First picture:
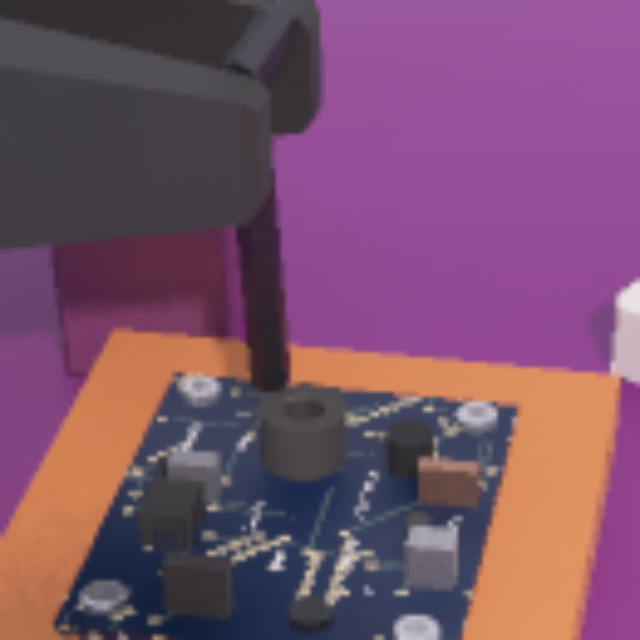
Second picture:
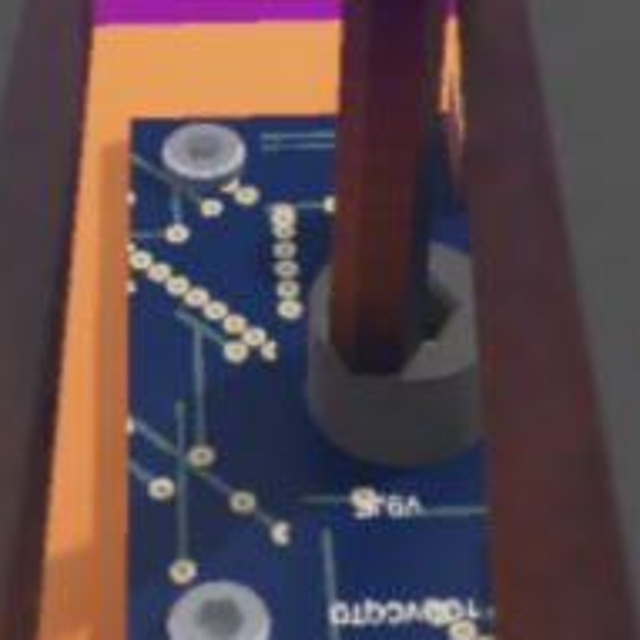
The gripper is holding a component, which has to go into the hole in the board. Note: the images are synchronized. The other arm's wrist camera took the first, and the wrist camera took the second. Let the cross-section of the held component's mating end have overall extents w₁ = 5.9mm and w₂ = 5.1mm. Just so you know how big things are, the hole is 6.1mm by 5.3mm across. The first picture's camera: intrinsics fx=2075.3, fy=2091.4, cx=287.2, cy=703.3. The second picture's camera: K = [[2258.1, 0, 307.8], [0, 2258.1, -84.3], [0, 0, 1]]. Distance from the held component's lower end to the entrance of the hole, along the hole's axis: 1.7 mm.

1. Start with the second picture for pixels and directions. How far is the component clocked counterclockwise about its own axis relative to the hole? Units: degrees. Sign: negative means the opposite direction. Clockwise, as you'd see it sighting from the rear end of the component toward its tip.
-3
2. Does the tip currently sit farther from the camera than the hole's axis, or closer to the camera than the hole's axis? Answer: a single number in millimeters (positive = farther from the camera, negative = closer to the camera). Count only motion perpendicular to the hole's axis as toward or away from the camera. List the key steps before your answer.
The second picture: tip at [374, 347], hole at [406, 306]
The first picture: tip at [271, 383], hole at [302, 407]
Let g be the gap along the axis, d the offset away from the second picture's camera, and s the offset to the right in the second picture
s ≈ -1.8 mm
In the second picture it looks -2.6 mm out along the axis: 0.7 g + 0.71 d + 0.01 s = -2.6
In the first picture it looks 3.4 mm out along the axis: 0.84 g - 0.19 d - 0.51 s = 3.4
Solving: g = 1.7 mm, d = -5.4 mm
Final answer: -5.4
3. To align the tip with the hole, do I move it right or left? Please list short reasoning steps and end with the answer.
Tip at [374, 347], hole at [406, 306]
Gap along the axis ≈ 1.7 mm
Pushed straight in, it lands at [373, 367]
Its miss has a component of 28.9 px left
Scale that way ≈ 15.91 px/mm
Offset = 28.9 / 15.91 = 1.8 mm
Final answer: right
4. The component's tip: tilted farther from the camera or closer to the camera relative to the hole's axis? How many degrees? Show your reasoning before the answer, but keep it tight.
If it were straight, the component would be seen about 43° from end-on
It's seen about 41° from end-on
Its rear end leans 43 - 41 = 2° closer to the camera, so its tip points farther from the camera
Final answer: farther, 2°
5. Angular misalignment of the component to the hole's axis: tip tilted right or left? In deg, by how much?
0°
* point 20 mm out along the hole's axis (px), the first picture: [298, 279]
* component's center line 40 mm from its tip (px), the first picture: [247, 114]
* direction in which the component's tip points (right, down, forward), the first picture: [0.07, 0.76, 0.65]
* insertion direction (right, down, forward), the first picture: [0.03, 0.75, 0.66]
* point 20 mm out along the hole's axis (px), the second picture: [421, 65]
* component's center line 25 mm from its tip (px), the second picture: [393, 43]
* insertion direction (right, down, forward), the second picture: [-0.02, 0.81, 0.59]
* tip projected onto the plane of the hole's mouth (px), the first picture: [271, 394]
